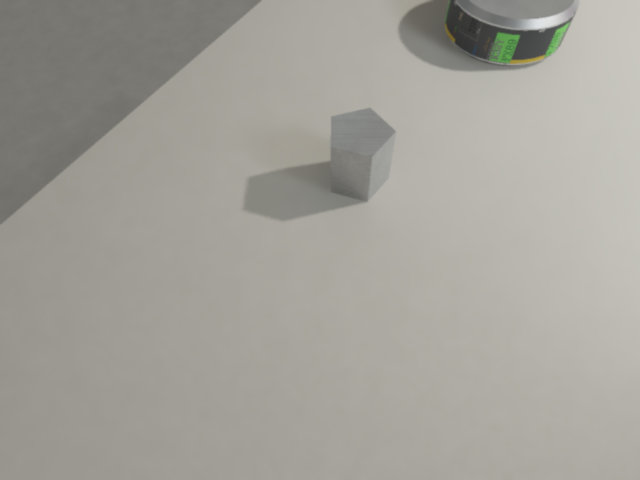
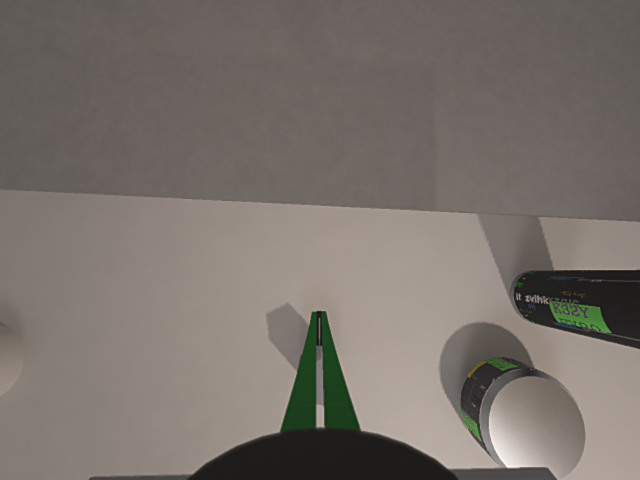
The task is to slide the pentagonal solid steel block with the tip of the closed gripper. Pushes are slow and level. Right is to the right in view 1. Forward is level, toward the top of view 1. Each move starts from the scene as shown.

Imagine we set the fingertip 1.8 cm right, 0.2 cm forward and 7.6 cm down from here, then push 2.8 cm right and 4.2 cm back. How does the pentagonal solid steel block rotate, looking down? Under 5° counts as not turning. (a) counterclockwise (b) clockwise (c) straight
a

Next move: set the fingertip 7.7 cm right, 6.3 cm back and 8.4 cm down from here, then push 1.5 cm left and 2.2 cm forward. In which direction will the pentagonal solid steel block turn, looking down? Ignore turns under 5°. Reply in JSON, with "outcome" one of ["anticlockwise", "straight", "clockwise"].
{"outcome": "straight"}

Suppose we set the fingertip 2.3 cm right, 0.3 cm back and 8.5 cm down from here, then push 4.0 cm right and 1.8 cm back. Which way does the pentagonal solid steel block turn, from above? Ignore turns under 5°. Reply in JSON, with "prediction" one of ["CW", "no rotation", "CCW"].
{"prediction": "CW"}

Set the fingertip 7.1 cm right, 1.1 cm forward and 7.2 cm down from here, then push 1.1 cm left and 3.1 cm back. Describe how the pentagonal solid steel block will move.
It slides along with almost no turn.

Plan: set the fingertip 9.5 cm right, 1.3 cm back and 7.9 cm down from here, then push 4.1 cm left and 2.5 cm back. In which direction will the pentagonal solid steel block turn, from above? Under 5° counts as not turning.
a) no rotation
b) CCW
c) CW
c

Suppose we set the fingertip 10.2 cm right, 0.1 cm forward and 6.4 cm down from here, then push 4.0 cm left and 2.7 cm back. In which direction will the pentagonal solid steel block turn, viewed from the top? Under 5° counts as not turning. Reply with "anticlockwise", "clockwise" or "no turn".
no turn

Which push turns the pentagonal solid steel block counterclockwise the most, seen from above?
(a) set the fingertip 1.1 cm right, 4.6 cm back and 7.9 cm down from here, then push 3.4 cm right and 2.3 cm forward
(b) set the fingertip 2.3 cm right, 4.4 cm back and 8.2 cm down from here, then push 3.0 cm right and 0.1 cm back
(b)
